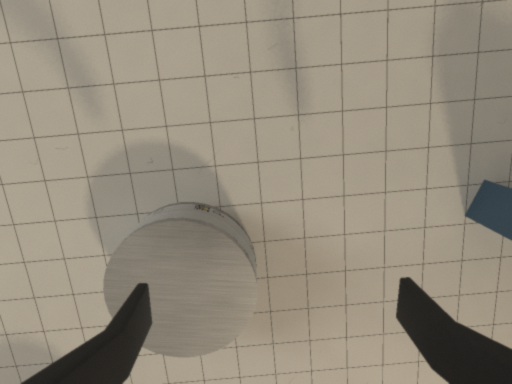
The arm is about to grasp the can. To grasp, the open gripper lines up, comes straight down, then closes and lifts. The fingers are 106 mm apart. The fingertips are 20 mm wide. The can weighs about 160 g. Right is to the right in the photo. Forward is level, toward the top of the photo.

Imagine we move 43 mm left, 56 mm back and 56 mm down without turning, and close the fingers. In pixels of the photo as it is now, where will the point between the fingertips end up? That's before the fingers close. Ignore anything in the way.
(197, 330)

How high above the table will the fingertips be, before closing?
19 mm

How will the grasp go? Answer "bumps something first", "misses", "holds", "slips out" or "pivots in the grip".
slips out

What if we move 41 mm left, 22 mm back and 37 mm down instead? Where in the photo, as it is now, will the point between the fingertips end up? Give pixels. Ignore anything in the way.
(194, 299)

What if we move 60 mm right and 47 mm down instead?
(374, 252)

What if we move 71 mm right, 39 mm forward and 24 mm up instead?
(492, 235)

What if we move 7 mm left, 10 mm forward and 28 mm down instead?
(256, 252)
